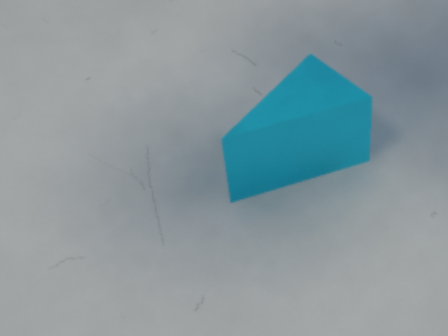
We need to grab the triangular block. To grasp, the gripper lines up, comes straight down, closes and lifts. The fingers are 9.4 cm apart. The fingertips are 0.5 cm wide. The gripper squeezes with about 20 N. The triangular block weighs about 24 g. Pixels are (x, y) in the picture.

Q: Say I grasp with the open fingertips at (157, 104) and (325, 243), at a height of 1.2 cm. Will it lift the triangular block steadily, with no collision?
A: Yes.
